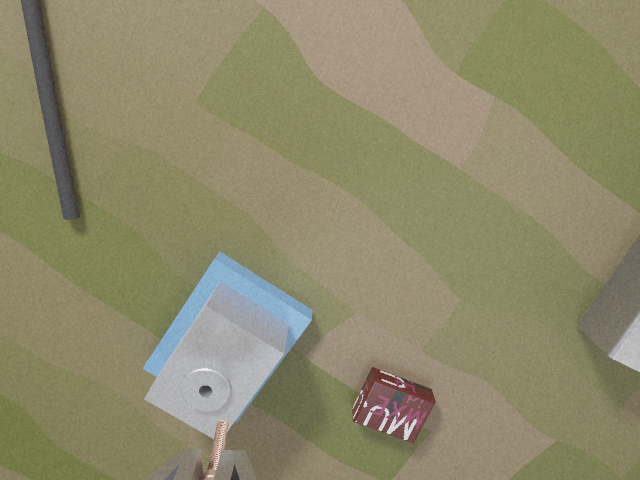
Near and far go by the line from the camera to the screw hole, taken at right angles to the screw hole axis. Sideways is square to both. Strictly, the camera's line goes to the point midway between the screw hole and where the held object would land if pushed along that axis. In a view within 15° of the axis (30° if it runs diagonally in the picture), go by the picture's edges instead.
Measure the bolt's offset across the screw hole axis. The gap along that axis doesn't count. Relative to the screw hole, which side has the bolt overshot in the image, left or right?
Right

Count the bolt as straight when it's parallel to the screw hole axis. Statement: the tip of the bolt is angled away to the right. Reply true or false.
false

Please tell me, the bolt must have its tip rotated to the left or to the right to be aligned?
To the right.

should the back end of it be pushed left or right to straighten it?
left
